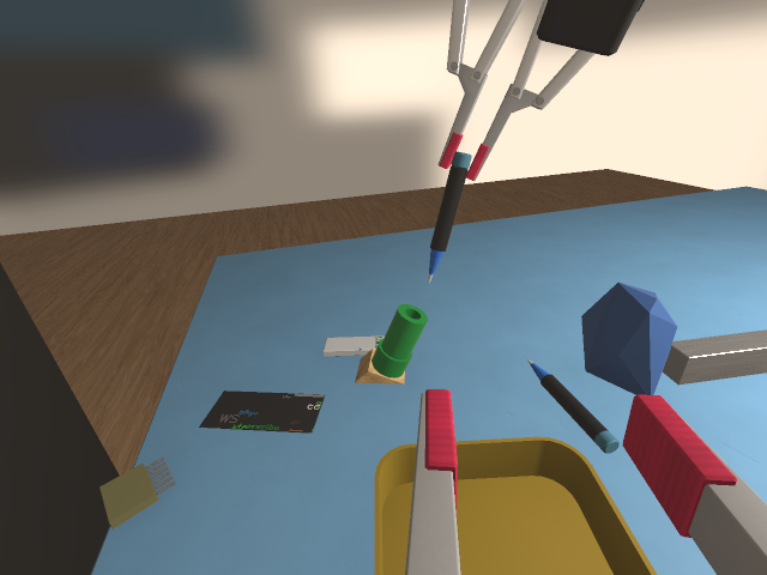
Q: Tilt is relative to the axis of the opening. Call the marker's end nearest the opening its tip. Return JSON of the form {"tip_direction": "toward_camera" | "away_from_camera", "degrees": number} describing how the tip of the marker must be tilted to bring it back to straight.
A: {"tip_direction": "away_from_camera", "degrees": 2}

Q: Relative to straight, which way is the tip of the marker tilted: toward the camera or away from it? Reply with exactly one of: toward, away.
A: toward

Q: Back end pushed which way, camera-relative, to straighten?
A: Toward the camera.

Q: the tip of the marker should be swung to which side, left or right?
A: left

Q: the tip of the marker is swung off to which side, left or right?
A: right
